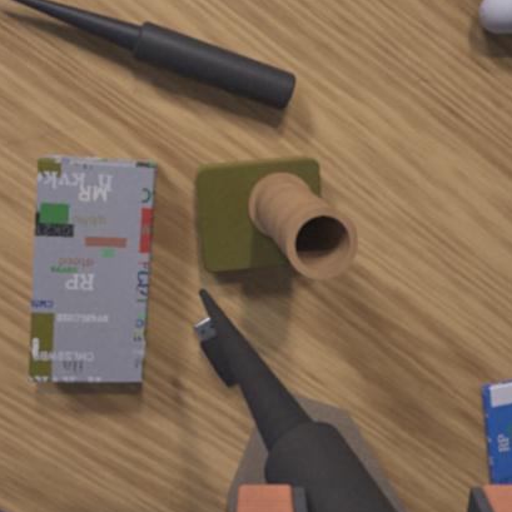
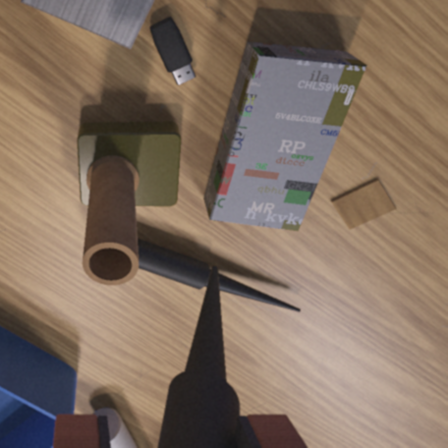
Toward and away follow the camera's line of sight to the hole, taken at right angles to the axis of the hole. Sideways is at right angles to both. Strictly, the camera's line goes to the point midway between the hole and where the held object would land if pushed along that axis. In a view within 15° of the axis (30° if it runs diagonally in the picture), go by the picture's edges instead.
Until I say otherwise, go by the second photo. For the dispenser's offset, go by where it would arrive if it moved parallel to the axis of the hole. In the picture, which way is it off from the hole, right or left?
right

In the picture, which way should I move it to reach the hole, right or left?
left

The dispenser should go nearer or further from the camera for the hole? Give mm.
Further, 3 mm.

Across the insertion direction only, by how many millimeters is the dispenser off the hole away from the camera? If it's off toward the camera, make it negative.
-3 mm

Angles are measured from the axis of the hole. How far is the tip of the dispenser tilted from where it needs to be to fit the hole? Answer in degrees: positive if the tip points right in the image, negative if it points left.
+11.5°

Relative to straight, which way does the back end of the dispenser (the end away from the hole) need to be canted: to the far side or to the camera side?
Far side
